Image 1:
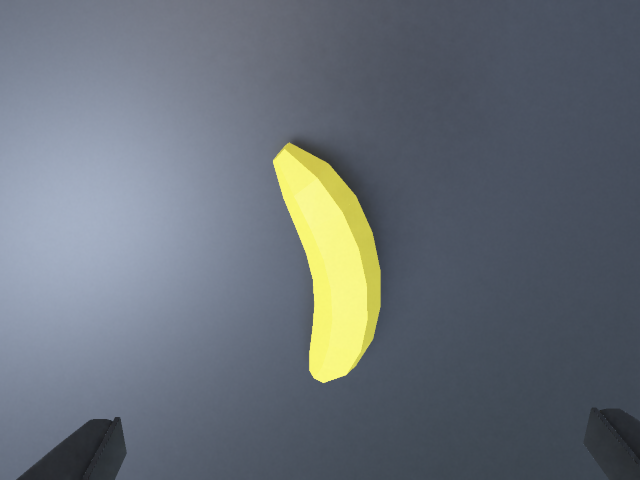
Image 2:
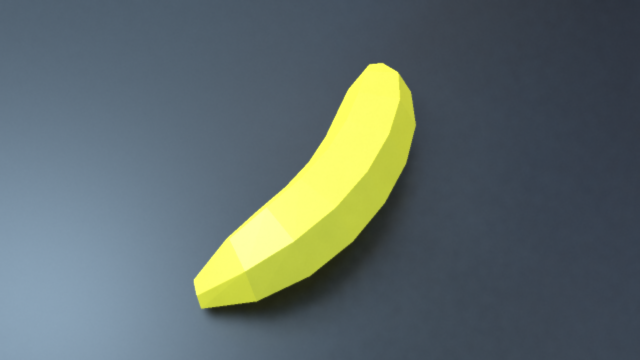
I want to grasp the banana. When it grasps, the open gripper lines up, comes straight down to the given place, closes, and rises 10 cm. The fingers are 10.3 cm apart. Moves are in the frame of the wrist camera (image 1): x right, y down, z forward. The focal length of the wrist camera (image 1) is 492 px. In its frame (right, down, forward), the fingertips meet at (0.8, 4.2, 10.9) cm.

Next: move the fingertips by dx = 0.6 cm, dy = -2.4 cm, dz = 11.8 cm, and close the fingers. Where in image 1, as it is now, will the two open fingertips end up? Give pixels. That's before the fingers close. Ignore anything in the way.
(239, 280) and (461, 276)

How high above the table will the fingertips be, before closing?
0.7 cm

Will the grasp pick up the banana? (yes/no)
yes

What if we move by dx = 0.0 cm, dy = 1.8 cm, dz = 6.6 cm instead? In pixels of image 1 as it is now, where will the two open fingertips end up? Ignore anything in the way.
(198, 411) and (486, 406)
